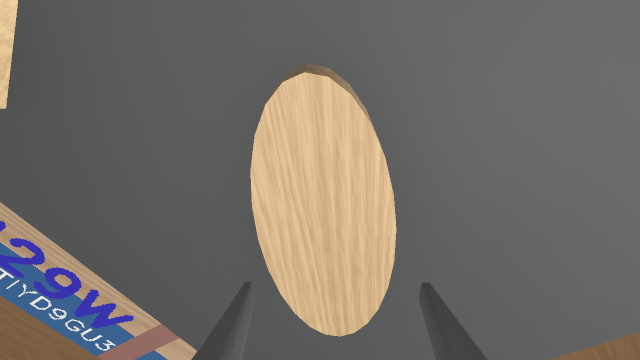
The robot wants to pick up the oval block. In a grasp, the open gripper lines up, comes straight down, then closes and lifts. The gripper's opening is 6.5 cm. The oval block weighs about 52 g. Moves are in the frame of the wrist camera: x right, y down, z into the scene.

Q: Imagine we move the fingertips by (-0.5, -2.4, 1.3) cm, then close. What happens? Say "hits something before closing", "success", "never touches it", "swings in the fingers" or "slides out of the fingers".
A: success
